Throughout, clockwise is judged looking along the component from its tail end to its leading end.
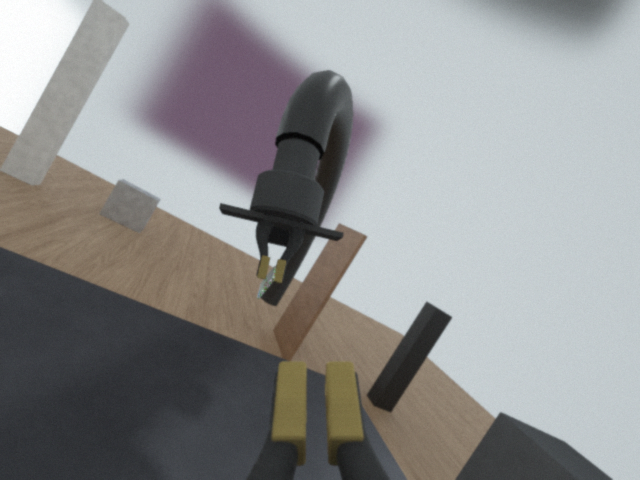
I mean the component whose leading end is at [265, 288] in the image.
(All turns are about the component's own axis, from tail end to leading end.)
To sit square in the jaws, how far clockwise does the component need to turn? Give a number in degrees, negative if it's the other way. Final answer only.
+23.1
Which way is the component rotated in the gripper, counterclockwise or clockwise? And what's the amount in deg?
Counterclockwise, 23.1°
